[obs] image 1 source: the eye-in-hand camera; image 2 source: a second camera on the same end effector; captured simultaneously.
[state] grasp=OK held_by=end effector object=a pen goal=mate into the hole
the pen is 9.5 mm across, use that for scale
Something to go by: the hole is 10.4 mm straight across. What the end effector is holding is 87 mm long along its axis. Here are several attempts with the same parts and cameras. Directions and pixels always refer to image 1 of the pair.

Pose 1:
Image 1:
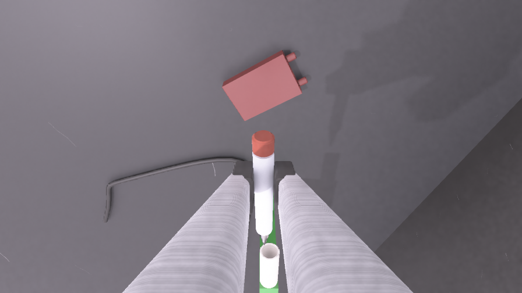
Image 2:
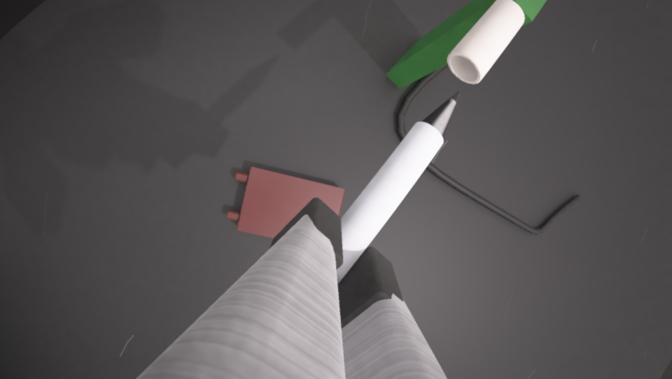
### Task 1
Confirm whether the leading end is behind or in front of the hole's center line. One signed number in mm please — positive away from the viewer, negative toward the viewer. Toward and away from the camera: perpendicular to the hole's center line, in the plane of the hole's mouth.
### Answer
-0.3
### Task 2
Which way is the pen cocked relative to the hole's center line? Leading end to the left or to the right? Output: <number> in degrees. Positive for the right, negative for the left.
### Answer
0.6
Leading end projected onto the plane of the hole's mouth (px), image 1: (264,251)

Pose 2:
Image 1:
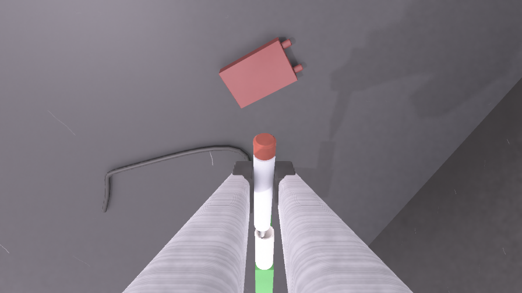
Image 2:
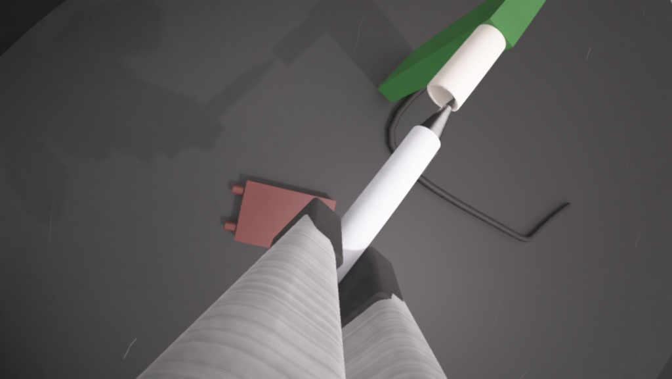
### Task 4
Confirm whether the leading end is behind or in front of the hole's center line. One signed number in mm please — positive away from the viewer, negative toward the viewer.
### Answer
-5.3
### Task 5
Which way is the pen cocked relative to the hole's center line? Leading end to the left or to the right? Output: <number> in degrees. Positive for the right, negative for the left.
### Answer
-0.8
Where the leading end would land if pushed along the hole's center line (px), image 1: (261,238)

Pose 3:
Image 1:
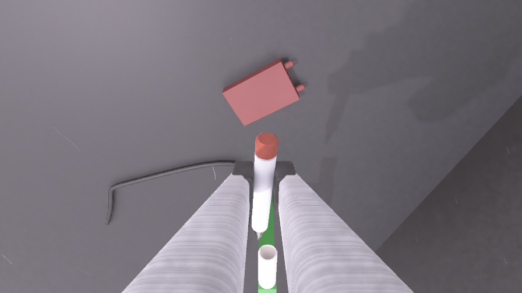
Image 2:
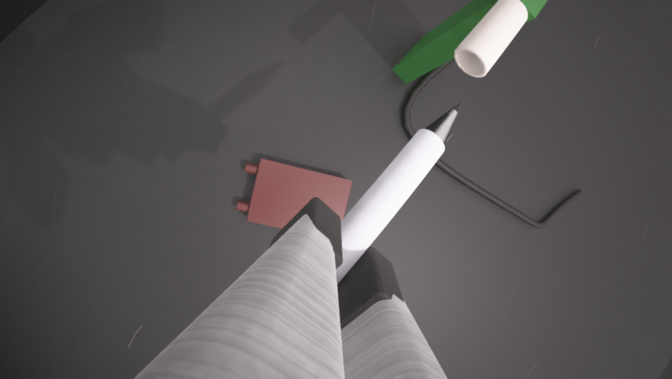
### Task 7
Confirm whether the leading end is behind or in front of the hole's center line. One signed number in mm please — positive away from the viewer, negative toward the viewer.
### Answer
0.1
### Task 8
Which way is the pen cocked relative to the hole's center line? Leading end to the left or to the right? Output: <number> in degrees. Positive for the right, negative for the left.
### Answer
-2.8
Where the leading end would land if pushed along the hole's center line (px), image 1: (258,252)

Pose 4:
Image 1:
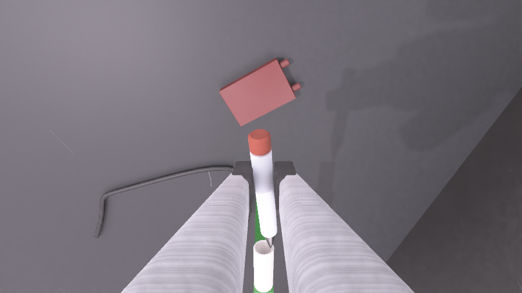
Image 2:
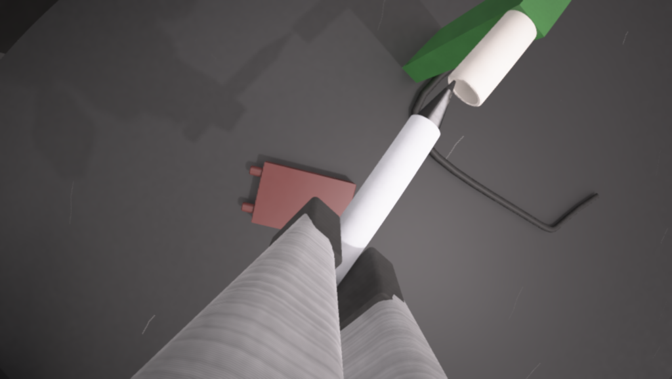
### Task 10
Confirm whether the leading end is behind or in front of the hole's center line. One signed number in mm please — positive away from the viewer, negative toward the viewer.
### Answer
-0.1
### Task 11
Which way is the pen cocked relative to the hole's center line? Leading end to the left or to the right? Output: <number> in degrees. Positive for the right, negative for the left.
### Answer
4.1
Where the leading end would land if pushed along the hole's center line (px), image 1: (270,247)

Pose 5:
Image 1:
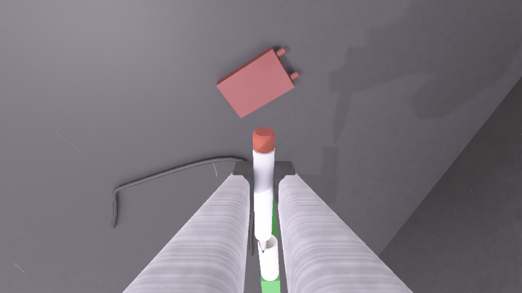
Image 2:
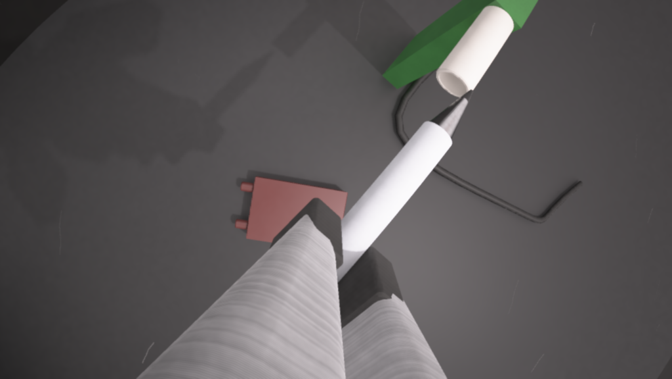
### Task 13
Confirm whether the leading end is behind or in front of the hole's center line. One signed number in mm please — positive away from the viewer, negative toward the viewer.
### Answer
-9.6
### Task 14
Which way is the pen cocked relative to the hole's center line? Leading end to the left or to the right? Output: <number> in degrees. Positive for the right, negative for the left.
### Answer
-3.6
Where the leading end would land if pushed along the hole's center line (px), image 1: (263,255)
